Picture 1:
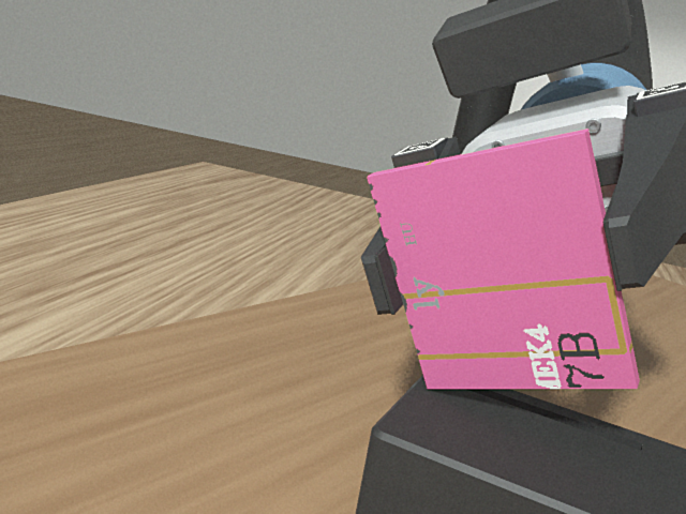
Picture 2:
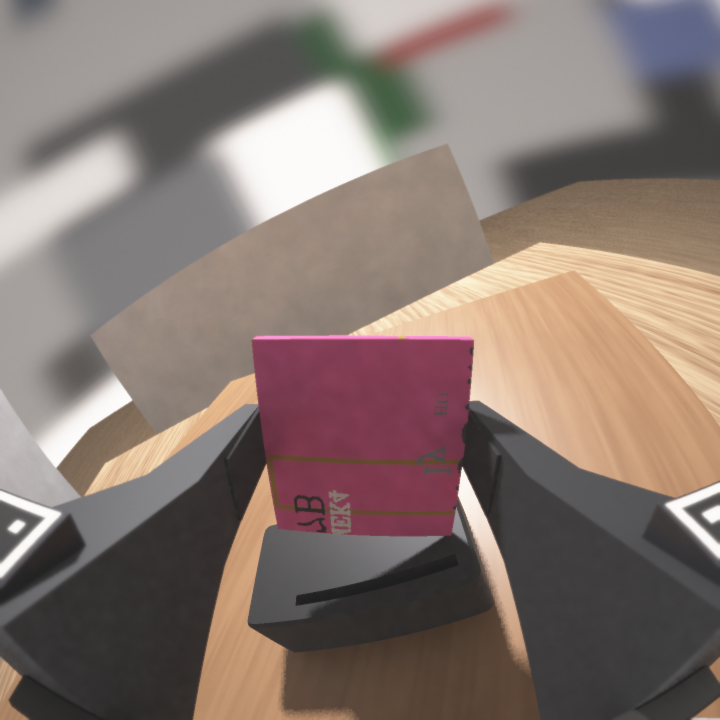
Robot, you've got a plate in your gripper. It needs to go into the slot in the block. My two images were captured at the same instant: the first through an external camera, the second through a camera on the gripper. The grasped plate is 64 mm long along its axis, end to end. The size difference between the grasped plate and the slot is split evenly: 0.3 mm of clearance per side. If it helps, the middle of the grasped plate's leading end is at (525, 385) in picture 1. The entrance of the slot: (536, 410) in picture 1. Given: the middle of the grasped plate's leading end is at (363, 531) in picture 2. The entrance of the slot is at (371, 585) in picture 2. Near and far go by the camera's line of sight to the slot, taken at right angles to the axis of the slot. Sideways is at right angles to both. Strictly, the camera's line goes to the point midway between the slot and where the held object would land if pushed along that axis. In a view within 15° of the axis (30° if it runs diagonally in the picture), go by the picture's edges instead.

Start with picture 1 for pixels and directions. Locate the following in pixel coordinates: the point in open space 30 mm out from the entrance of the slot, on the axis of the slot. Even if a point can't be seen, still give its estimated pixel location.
(562, 314)

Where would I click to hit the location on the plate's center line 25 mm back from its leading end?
(504, 300)

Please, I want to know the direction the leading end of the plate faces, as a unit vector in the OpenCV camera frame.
[0.28, 0.93, 0.24]

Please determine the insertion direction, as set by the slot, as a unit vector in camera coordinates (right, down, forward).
[-0.16, 0.95, 0.29]

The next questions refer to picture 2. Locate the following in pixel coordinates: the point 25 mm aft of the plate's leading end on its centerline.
(362, 470)

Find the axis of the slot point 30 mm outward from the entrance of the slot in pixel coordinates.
(327, 538)

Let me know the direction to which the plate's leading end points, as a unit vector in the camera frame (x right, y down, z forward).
[0.02, 0.96, 0.27]

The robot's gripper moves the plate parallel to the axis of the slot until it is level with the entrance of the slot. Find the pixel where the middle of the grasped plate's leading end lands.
(378, 550)

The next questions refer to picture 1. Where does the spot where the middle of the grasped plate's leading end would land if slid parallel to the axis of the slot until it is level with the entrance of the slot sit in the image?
(515, 425)

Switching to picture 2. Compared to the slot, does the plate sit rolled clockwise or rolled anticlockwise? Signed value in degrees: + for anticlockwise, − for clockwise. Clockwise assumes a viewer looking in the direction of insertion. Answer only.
-5

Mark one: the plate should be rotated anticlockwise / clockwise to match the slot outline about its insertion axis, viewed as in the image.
anticlockwise

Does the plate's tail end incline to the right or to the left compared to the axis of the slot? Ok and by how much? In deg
25° right

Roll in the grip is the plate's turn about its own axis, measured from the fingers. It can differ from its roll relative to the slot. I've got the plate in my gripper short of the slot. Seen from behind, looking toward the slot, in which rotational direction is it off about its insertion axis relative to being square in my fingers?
Clockwise

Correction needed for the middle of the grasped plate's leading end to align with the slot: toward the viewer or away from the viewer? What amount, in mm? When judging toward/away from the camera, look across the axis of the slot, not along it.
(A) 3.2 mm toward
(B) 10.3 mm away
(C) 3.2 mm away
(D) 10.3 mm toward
D

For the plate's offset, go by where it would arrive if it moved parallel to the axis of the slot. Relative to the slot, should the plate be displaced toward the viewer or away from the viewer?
Toward the viewer
